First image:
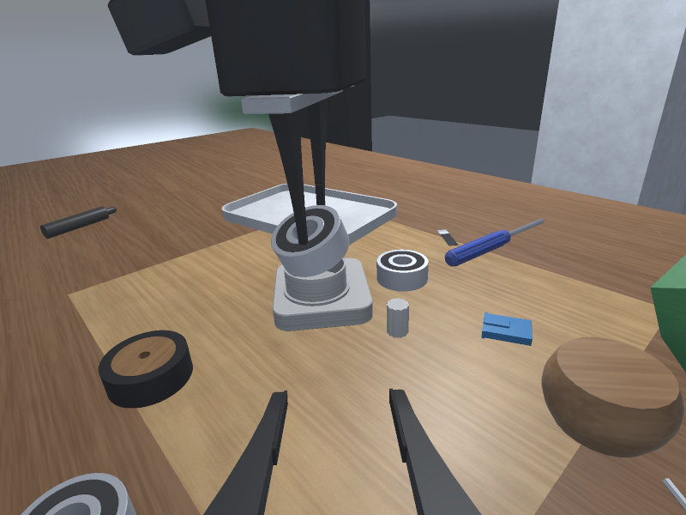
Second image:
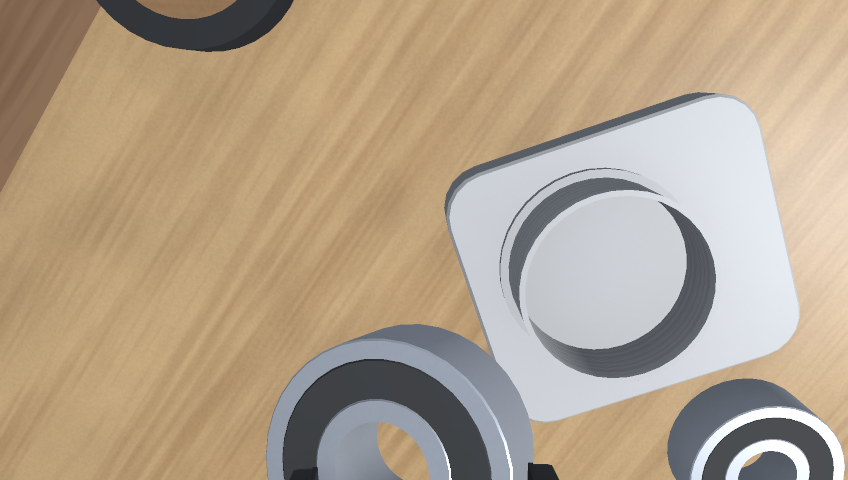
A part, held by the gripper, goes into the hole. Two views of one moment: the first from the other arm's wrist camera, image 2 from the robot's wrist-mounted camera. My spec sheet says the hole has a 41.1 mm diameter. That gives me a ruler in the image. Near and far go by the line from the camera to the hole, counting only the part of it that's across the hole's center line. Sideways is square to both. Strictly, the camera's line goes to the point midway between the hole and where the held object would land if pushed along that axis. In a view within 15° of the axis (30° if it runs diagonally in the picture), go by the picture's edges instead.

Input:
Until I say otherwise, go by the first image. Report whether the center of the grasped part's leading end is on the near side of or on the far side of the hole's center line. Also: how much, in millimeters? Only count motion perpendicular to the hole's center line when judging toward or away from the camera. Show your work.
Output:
The first image: leading end at (315, 250), hole at (314, 264)
The second image: leading end at (417, 440), hole at (620, 290)
Let g be the gap along the axis, d the offset away from the first image's camera, and s the offset to the right in the first image
s ≈ 1.3 mm
In the first image it looks 8.0 mm out along the axis: 0.89 g + 0.45 d = 8.0
In the second image it looks -42.8 mm across the axis (right is positive): 0.9 d - 0.43 s = -42.8
Solving: g = 32.7 mm, d = -46.9 mm
=> near side, 46.9 mm
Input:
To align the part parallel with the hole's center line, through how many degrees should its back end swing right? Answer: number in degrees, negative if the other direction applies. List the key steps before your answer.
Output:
Leading end at (315, 250)
10 mm back along its center line: (309, 237)
If it were straight, that would be at (314, 233)
The difference has a component of 5.6 px left
At about 1.81 px/mm, that's 5.6 / 1.81 = 3.1 mm
Its back end leans asin(3.1 / 10) = 18° that way, so its leading end points right
=> 18
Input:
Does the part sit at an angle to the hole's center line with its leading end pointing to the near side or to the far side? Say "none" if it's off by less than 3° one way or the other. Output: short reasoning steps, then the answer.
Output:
Leading end at (315, 250)
10 mm back along its center line: (309, 237)
If it were straight, that would be at (314, 233)
The difference has a component of 1.8 px to the near side
At about 0.71 px/mm, that's 1.8 / 0.71 = 2.5 mm
Its back end leans asin(2.5 / 10) = 14° that way, so its leading end points to the far side
=> far side
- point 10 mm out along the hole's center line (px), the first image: (313, 251)
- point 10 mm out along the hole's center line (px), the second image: (635, 305)
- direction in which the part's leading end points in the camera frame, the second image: [0.33, -0.02, 0.94]
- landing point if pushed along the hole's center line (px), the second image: (417, 361)
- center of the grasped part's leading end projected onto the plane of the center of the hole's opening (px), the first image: (319, 299)
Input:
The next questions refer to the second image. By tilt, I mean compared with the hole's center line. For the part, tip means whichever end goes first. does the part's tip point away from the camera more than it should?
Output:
yes
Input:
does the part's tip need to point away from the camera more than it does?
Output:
no
